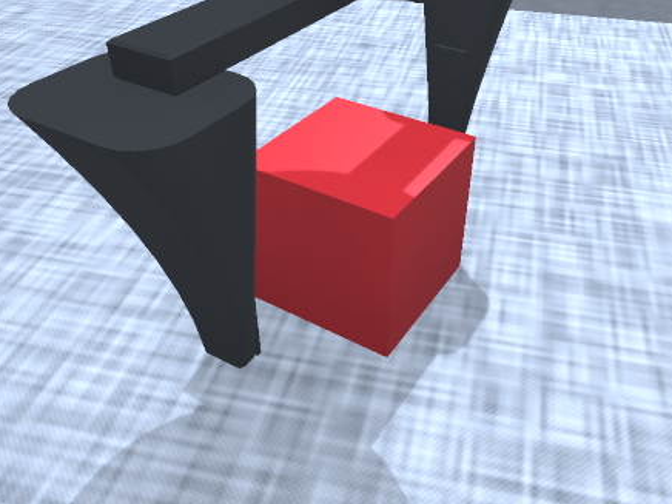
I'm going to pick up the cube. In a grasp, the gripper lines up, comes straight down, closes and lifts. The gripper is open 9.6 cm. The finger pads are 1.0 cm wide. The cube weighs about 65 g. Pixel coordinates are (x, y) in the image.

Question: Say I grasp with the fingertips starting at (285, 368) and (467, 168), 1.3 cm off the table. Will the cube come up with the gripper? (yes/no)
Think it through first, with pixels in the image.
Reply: Way in: clear.
The fingers overlap it by 2.8 cm from their tips.
Width at the pads: 4.1 cm
Once gripped, the pads press on it head-on.
Weight: about 65 g
Center of mass: (360, 219), 0.9 cm horizontally from the middle of where it's gripped
The pads can hold that.
Answer: yes
